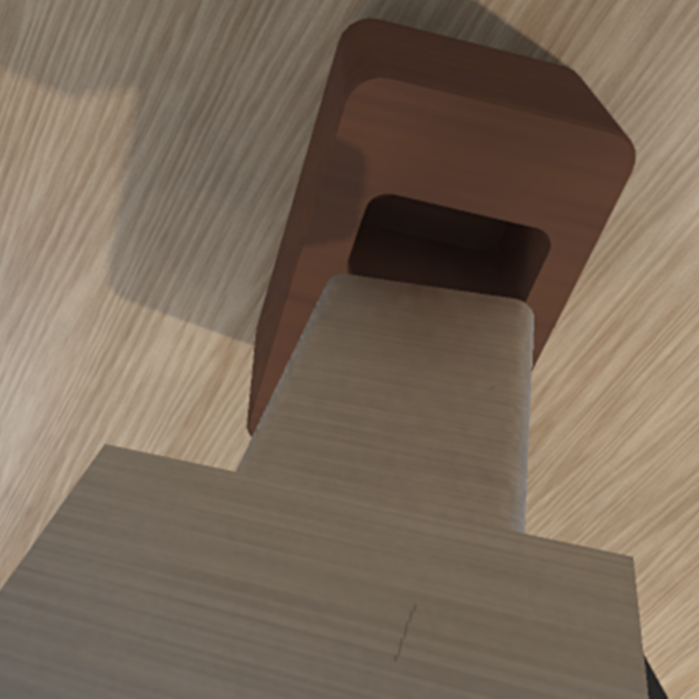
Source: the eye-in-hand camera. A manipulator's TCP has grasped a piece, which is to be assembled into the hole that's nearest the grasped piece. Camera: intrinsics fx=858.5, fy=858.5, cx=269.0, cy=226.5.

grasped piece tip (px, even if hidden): (423, 333)
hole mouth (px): (447, 256)
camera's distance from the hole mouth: 19.6 cm
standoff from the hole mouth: 25.2 mm
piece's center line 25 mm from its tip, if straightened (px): (439, 418)
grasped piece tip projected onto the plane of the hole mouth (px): (411, 266)
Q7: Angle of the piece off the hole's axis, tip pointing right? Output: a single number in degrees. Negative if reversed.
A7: 13
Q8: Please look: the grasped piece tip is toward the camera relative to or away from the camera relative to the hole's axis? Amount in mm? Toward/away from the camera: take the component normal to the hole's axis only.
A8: 0.6 mm away
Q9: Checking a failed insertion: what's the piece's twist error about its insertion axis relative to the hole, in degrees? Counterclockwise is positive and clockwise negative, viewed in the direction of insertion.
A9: 14°
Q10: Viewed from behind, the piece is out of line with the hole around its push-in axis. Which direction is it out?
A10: Counterclockwise
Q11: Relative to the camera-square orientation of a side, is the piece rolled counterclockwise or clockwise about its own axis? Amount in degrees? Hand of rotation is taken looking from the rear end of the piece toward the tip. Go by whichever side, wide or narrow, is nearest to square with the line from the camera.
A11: 7° counterclockwise
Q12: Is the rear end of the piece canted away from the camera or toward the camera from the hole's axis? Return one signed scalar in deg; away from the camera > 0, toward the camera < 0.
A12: -7
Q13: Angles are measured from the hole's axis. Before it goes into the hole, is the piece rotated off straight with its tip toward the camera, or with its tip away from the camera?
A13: It's rotated with its tip away from the camera.
